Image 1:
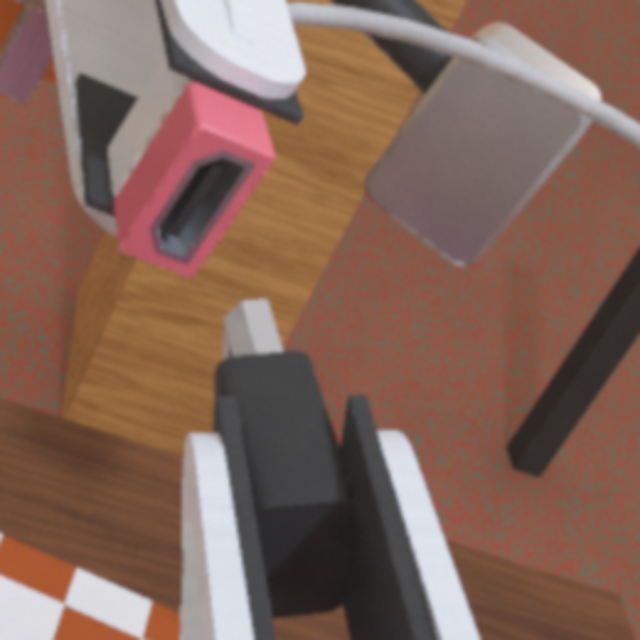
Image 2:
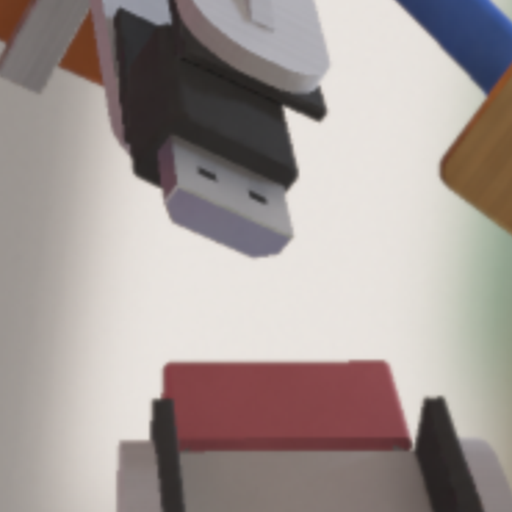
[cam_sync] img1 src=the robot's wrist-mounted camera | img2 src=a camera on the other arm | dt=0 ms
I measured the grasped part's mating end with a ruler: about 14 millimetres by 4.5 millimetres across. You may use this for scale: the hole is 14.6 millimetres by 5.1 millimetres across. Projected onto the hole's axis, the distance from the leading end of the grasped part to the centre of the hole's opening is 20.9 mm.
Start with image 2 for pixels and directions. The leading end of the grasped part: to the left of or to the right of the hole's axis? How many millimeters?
left, 1.4 mm
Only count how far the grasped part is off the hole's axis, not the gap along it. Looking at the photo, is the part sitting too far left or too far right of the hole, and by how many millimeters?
Too far left, 1.4 mm
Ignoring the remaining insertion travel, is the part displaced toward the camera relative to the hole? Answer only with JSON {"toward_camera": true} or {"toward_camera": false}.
{"toward_camera": true}
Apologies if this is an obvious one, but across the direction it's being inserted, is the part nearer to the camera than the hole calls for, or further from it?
nearer
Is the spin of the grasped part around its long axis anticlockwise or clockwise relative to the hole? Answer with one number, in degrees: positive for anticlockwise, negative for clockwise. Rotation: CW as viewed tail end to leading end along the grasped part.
+29
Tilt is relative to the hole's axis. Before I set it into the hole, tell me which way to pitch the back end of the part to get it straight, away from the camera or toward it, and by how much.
Away from the camera by 3°
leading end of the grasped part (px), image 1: (243, 348)
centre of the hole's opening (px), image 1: (196, 205)
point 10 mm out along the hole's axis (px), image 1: (206, 256)
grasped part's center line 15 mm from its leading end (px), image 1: (271, 453)
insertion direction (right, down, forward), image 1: [-0.07, -0.55, 0.83]
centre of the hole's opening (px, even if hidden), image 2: (271, 402)
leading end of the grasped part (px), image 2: (224, 227)
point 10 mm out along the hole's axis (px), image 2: (258, 331)
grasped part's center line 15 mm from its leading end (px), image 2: (210, 141)
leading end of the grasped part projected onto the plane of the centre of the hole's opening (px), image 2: (248, 366)
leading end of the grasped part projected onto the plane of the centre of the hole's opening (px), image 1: (217, 233)
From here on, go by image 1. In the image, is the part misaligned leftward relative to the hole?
No
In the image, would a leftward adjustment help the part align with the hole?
Yes
